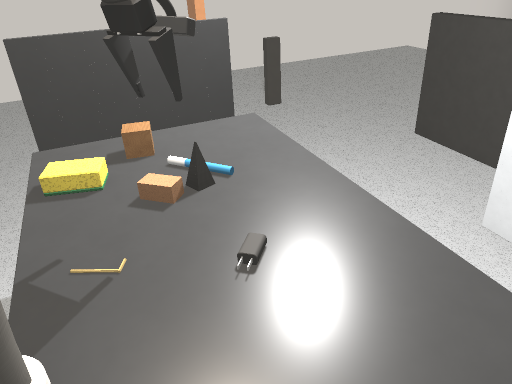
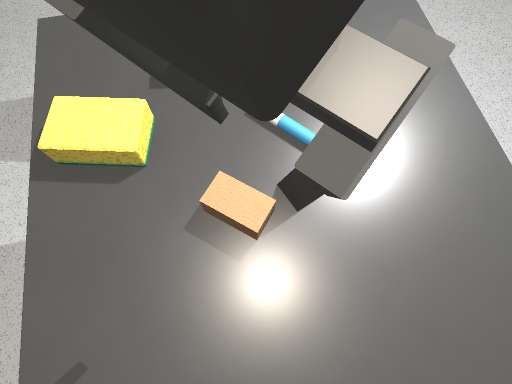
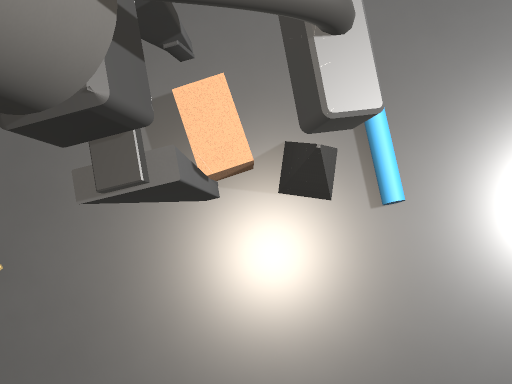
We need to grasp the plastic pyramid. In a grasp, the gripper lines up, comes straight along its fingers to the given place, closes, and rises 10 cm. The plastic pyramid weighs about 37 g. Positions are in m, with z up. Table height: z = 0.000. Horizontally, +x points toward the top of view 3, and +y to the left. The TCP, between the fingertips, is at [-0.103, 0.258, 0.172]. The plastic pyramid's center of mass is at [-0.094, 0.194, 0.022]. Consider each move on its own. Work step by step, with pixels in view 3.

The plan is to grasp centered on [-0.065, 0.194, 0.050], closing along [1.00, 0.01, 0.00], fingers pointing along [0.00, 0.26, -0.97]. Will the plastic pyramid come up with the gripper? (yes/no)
Open fingertips: [311, 67] and [313, 157]
Their height above the table: 0.050 m
Way in: a finger hits the plastic pyramid at [321, 150].
Answer: no

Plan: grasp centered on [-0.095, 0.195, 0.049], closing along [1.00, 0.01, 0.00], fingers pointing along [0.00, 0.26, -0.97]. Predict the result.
Open fingertips: [311, 112] and [314, 204]
Their height above the table: 0.049 m
Way in: clear.
The fingers overlap it by 0.026 m from their tips.
Width at the pads: 0.016 m
Once gripped, the pads press on it about 15° from head-on.
Weight: about 37 g
Center of mass: [310, 164]
The pads can hold that.
Answer: It's held firmly, and lifts cleanly.
